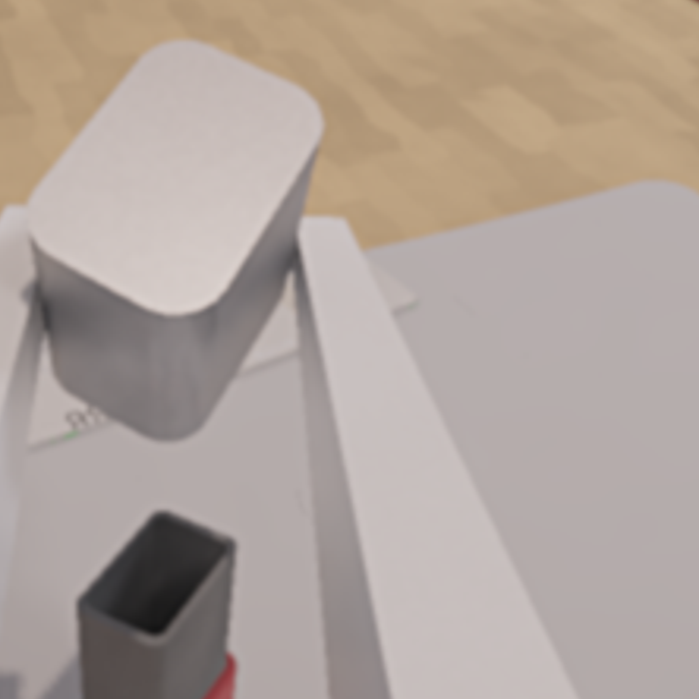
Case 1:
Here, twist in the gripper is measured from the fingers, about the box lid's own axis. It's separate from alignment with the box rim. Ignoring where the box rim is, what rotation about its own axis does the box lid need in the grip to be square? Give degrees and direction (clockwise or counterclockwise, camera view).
29° counterclockwise
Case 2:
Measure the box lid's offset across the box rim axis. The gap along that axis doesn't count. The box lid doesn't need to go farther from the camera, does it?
No, it doesn't.
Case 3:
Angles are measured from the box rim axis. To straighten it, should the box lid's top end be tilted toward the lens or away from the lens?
Away from the lens, 26 degrees.
